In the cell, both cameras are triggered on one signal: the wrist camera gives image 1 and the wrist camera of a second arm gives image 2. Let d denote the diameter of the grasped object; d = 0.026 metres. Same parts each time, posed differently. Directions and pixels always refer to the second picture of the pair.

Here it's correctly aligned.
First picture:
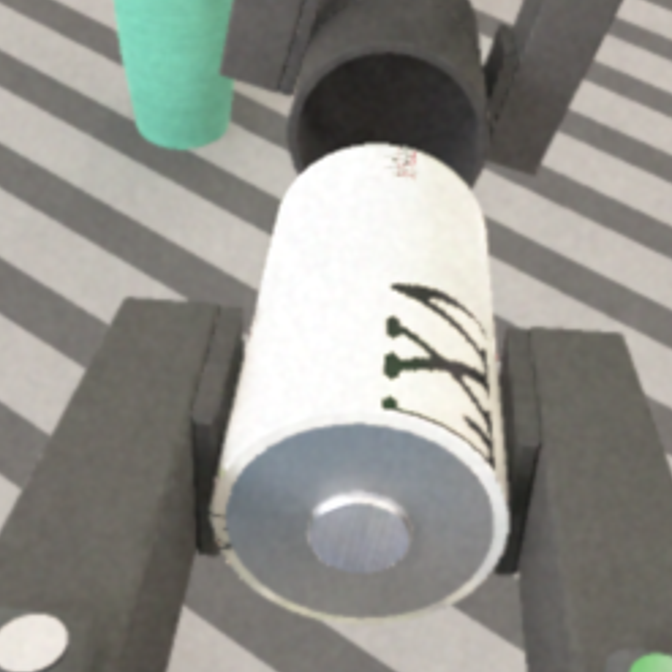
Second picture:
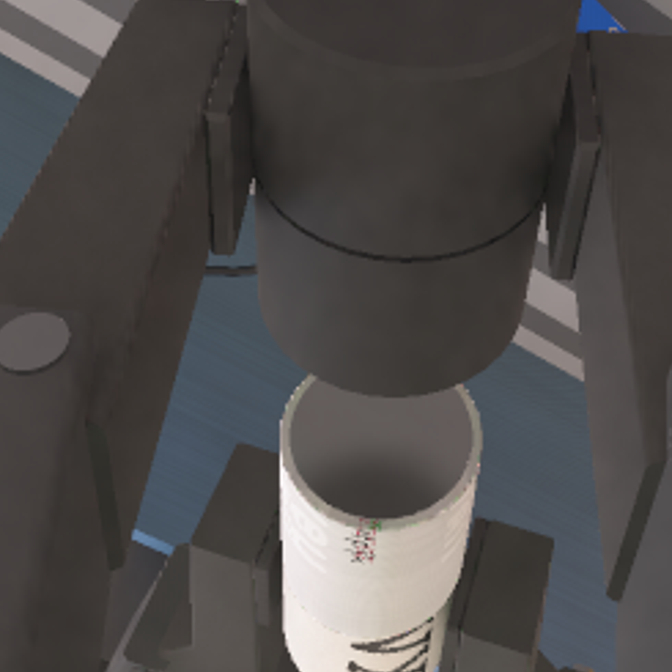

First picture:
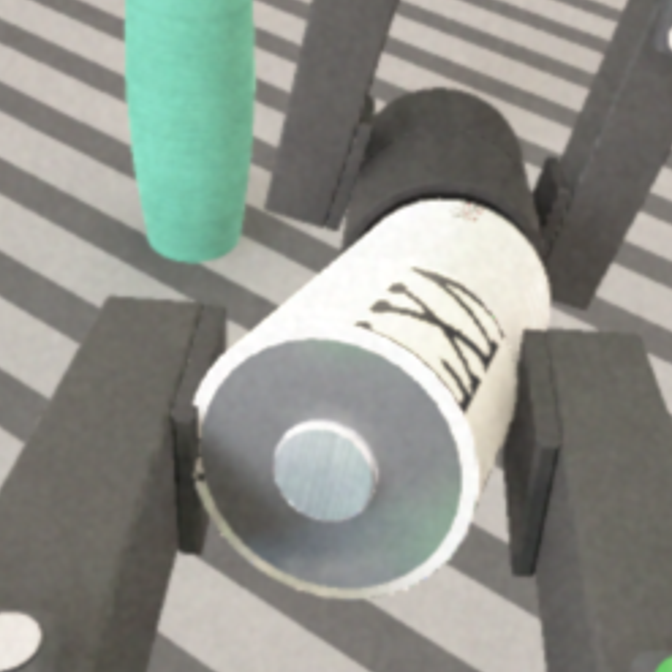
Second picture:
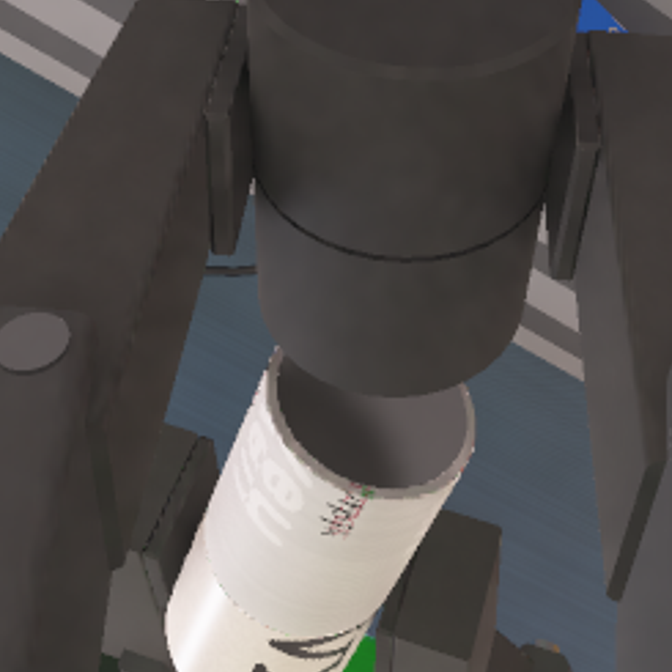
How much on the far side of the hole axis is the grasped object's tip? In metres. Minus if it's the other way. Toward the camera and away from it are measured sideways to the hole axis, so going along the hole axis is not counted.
-0.005
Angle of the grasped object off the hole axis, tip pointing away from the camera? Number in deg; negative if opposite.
6
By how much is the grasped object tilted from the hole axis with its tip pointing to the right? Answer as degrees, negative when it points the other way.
16
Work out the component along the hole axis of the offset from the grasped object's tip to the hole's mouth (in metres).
0.015 m
